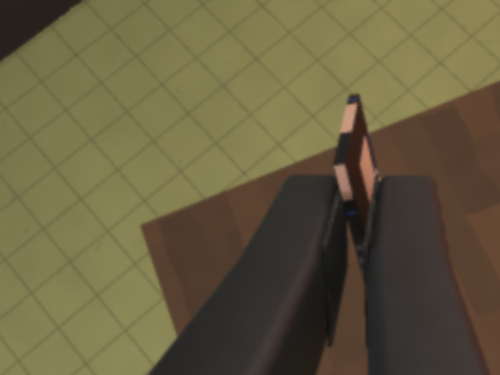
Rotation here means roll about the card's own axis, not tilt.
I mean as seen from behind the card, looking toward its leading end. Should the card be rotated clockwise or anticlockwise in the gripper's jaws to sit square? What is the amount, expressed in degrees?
clockwise, 11°
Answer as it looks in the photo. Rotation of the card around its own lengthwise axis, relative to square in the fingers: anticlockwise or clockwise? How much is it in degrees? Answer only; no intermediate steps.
anticlockwise, 11°
